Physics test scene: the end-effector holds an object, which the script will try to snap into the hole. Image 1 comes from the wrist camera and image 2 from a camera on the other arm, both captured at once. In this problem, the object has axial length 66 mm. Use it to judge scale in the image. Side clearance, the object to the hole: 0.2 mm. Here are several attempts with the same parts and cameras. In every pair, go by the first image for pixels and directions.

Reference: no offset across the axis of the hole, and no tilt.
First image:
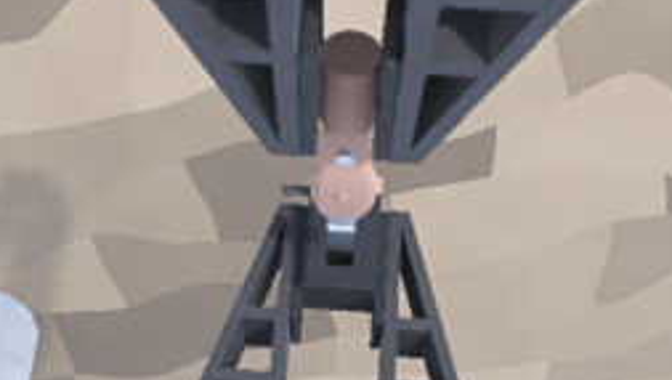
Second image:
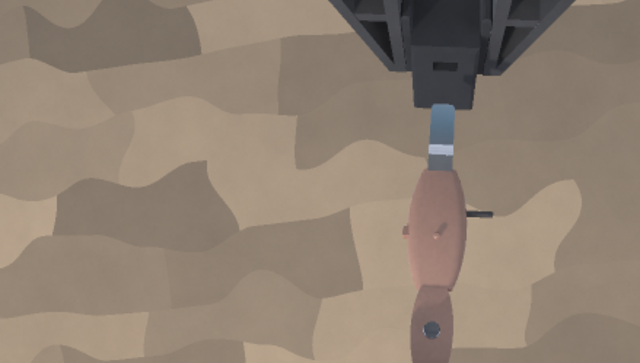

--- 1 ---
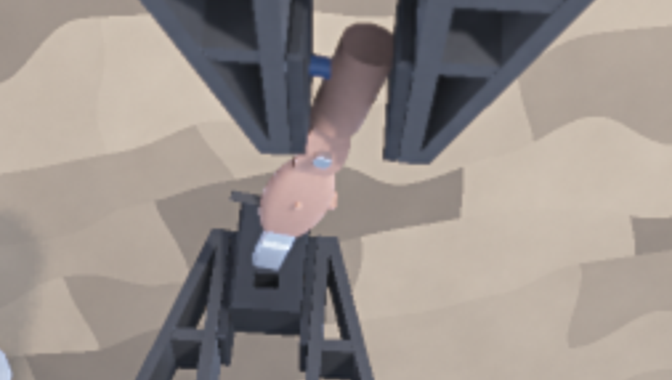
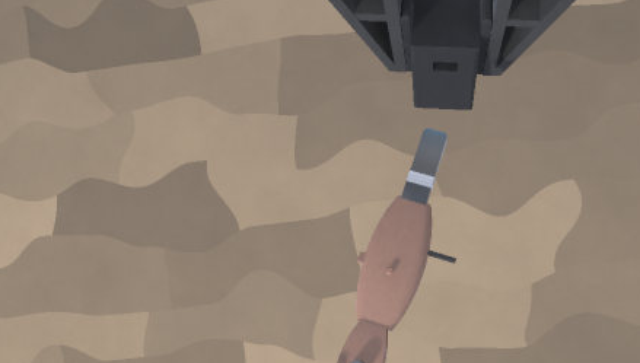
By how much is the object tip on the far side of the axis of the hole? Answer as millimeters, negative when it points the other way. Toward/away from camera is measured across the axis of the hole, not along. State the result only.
-3.0

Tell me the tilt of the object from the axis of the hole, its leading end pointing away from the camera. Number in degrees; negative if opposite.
-1

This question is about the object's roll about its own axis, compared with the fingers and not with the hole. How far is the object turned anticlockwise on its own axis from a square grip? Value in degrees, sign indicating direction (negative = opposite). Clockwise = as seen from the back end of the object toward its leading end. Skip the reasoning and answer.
0
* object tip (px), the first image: (265,262)

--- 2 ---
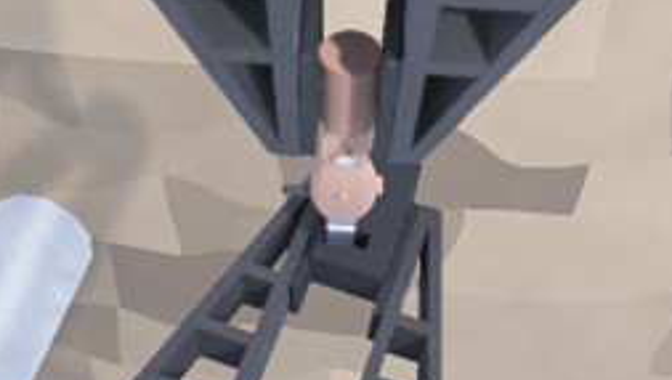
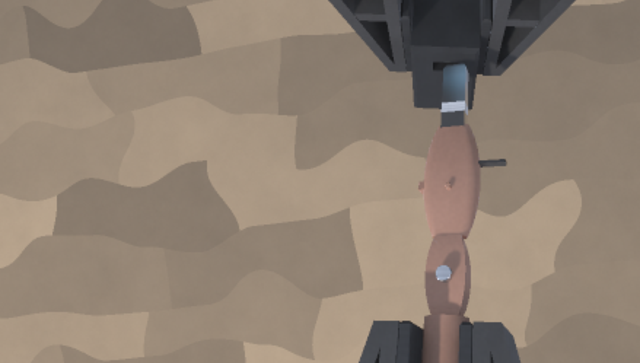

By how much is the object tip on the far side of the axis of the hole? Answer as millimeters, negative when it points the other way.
-1.2

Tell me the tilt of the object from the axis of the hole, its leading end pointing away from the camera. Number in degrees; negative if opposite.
0

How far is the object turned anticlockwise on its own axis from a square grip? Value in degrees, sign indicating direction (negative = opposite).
0
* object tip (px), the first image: (340,240)
